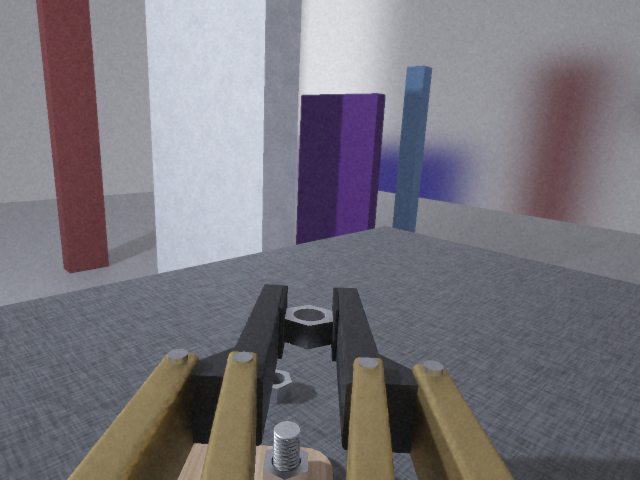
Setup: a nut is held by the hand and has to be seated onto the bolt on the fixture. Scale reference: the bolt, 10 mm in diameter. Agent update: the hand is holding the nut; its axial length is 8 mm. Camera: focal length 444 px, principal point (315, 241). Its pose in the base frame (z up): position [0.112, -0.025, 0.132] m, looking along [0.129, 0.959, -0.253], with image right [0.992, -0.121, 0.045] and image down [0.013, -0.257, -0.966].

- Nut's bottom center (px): (308, 337)
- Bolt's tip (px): (287, 429)
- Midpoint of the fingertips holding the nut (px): (309, 309)
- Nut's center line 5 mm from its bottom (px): (308, 324)
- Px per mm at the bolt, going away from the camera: 1.9
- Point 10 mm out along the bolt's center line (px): (288, 404)
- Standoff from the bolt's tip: 35 mm
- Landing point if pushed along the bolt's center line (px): (304, 425)

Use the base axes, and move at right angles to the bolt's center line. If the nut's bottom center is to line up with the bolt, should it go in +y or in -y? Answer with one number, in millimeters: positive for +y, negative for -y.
-2

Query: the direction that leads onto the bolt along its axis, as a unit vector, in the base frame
[0.00, 0.00, -1.00]

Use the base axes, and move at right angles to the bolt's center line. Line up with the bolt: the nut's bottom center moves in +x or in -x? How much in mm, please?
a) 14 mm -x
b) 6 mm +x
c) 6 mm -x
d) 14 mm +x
c

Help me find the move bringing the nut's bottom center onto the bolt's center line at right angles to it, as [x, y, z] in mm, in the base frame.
[-6.2, -1.6, 0.0]

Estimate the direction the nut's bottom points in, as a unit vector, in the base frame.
[-0.02, -0.03, -1.00]

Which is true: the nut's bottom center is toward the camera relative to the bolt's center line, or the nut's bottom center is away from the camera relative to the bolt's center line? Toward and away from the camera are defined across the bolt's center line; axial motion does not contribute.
Away

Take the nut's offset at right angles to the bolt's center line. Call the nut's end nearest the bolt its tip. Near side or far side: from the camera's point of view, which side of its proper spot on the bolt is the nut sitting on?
Far side

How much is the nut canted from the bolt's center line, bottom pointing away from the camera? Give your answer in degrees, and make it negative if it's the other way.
-1.8
